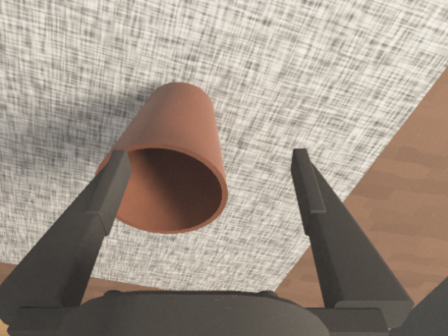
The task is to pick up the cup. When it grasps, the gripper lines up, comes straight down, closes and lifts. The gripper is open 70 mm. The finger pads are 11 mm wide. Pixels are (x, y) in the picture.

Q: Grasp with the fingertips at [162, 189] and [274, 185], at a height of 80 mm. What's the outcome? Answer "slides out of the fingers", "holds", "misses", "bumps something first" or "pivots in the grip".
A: holds
